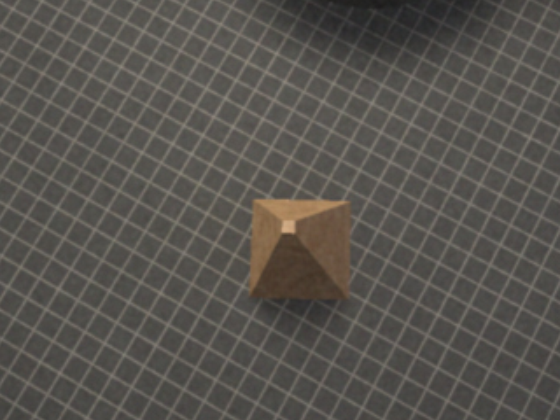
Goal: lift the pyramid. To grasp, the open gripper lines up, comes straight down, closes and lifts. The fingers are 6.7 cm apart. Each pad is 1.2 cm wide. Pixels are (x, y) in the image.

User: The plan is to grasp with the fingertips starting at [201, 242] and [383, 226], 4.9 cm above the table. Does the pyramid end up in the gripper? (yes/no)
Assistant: yes
